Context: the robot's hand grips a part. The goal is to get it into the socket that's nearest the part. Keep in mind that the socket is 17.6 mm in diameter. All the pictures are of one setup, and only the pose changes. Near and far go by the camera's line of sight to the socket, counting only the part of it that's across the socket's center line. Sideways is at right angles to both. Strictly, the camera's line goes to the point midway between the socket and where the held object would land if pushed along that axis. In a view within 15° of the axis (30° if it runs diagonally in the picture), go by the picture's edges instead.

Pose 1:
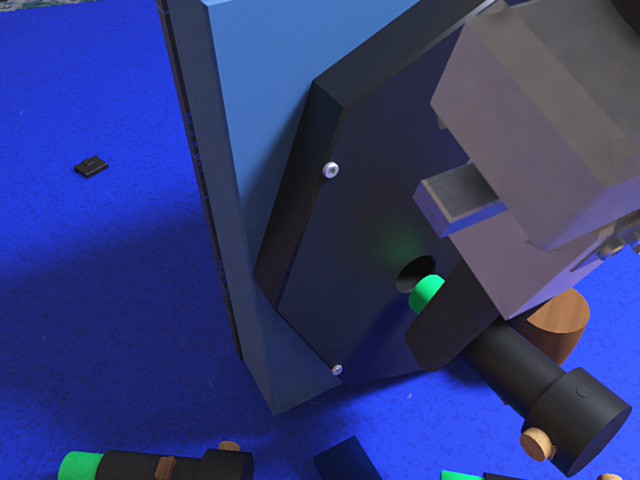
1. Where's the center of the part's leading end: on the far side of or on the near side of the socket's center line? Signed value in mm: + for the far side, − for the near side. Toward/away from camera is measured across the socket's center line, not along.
3.1
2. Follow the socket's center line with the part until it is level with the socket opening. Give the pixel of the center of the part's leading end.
[414, 281]
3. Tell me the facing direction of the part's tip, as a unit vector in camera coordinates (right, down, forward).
[-0.57, -0.53, 0.62]
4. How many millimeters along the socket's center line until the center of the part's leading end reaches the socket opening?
6.0 mm

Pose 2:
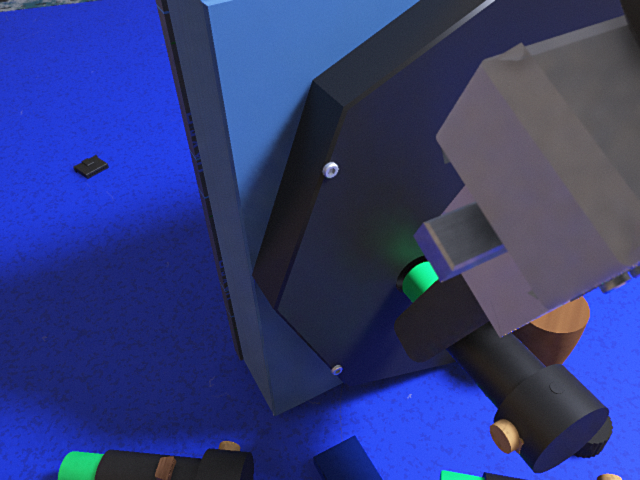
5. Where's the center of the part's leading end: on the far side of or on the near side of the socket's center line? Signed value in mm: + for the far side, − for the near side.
0.2
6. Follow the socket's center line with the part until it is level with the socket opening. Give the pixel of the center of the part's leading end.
[416, 274]
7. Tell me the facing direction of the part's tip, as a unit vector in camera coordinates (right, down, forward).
[-0.47, -0.58, 0.67]
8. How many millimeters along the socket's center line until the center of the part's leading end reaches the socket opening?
1.8 mm
